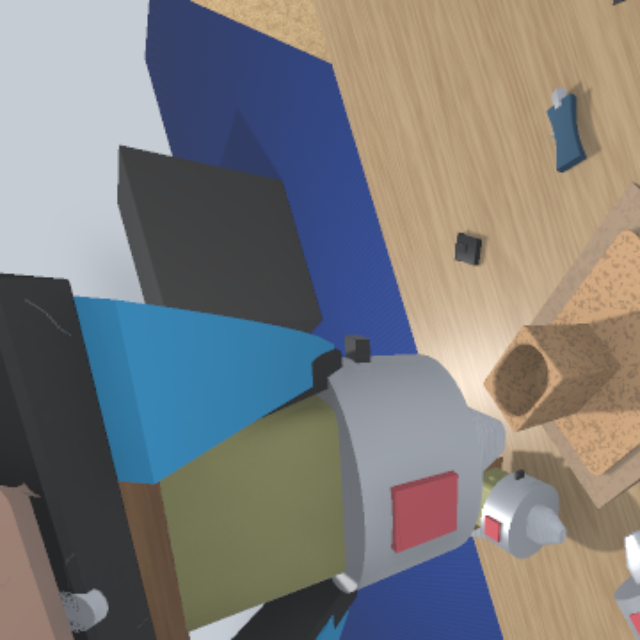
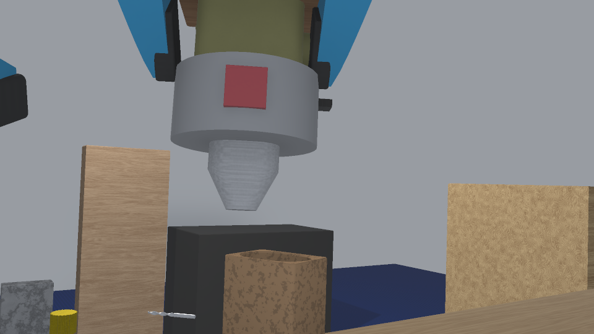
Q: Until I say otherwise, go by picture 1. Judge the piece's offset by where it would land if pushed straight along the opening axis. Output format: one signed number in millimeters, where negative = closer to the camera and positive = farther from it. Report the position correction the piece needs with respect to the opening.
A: 2.8

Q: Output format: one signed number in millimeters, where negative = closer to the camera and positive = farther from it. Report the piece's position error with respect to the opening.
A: -2.8

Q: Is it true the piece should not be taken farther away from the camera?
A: No

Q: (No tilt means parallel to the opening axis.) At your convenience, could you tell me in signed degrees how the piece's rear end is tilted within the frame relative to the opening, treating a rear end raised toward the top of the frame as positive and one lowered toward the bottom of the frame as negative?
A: +3°

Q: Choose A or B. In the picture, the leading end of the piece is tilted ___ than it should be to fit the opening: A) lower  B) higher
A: A

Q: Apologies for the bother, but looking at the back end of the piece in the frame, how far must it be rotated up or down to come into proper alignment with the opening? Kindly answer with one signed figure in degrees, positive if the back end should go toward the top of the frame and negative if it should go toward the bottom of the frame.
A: -3°

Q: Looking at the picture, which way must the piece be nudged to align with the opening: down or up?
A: Up

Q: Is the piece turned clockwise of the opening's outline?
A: No.

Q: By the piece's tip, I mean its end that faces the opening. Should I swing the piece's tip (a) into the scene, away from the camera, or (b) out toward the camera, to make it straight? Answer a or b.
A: a
